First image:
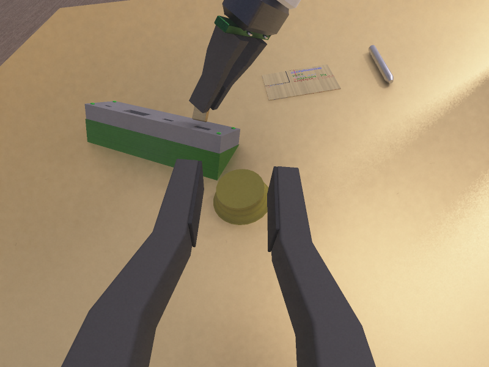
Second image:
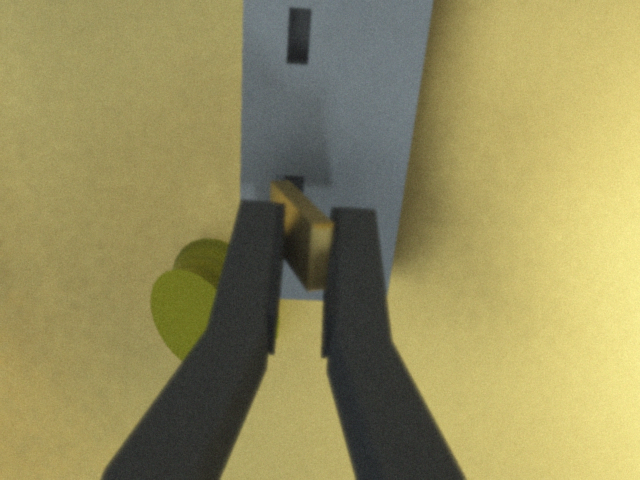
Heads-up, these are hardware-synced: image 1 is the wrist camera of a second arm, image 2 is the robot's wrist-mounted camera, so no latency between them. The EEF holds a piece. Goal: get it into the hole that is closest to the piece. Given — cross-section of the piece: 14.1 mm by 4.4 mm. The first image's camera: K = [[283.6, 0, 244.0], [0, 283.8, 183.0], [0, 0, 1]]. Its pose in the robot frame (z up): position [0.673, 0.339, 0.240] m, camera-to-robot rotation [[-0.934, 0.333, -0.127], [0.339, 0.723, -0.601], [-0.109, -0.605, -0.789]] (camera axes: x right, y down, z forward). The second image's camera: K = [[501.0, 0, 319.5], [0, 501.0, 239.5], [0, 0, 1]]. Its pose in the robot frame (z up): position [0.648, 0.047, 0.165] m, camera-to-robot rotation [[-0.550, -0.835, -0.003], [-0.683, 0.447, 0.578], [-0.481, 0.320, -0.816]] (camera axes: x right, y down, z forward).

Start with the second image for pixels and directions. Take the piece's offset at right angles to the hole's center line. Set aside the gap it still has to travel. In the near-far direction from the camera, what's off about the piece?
It's too near the camera.
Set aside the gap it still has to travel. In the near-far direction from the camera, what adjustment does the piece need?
Move it farther from the camera.
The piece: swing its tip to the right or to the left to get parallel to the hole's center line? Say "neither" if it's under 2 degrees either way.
right
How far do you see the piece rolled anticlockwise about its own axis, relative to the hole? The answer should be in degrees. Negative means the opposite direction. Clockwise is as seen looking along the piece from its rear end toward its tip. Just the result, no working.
0
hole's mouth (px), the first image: (202, 127)
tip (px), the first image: (199, 120)
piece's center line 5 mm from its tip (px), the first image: (200, 115)
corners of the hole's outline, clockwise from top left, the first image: (193, 126), (196, 125), (211, 129), (208, 130)
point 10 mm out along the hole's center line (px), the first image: (203, 117)
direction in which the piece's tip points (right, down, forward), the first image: [-0.23, 0.97, 0.11]
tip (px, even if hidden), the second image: (277, 207)
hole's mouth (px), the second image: (288, 206)
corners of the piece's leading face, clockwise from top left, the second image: (272, 182), (284, 182), (282, 231), (270, 232)
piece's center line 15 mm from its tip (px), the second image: (297, 231)
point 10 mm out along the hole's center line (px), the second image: (288, 221)
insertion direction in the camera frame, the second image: [-0.05, -0.41, 0.91]
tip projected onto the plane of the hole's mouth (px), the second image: (278, 198)
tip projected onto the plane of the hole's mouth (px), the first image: (198, 127)
